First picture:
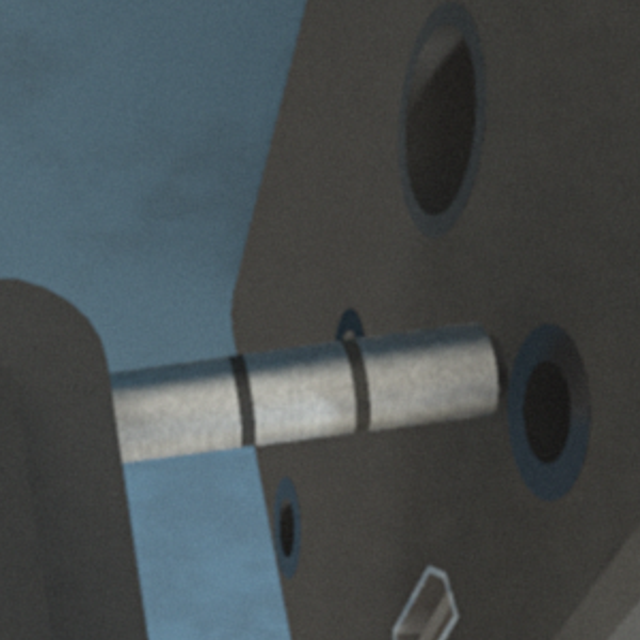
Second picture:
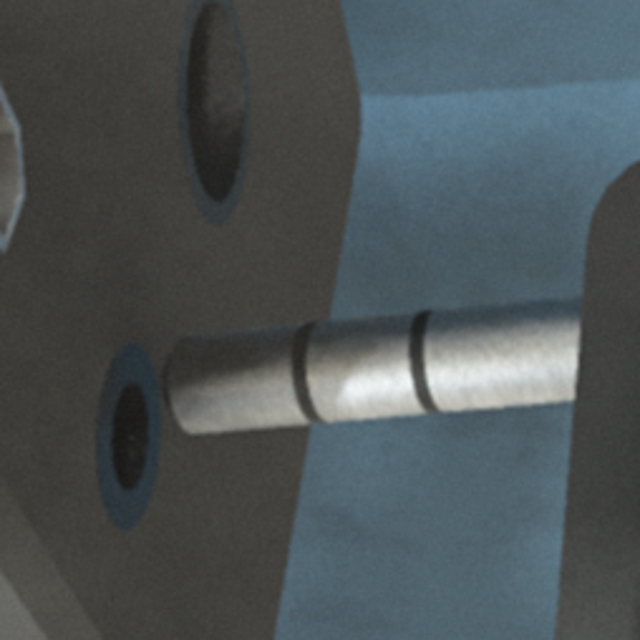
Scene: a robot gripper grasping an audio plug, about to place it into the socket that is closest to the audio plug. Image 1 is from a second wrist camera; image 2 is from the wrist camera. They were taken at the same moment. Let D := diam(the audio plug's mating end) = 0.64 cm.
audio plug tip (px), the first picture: (497, 366)
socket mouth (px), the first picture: (546, 412)
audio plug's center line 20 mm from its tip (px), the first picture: (196, 406)
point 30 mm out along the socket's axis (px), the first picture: (87, 412)
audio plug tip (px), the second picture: (178, 385)
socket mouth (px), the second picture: (130, 435)
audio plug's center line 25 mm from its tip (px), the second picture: (558, 349)
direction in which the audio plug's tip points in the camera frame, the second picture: [-0.98, 0.10, 0.16]
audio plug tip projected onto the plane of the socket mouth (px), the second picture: (143, 385)
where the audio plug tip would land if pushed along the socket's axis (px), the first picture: (530, 366)
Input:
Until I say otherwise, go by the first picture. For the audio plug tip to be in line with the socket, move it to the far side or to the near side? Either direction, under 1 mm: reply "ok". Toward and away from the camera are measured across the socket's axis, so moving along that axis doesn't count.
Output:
near side
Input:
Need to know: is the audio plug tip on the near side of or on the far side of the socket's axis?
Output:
far side
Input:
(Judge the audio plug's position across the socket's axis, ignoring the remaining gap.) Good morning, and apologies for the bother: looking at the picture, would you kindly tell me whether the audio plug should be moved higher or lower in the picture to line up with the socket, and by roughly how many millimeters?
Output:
Lower, by 3.0 mm
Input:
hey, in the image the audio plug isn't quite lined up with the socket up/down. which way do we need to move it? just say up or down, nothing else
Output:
down
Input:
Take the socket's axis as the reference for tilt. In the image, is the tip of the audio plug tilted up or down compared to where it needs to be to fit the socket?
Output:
up
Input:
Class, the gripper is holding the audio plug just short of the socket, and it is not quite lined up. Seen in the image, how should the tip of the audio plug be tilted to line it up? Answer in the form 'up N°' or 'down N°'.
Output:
down 8°
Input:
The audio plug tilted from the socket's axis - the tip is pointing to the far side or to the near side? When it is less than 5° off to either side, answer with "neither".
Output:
near side
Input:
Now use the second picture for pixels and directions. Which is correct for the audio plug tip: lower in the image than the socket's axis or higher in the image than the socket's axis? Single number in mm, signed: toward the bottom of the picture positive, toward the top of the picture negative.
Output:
-3.2
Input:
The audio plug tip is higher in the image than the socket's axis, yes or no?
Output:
yes
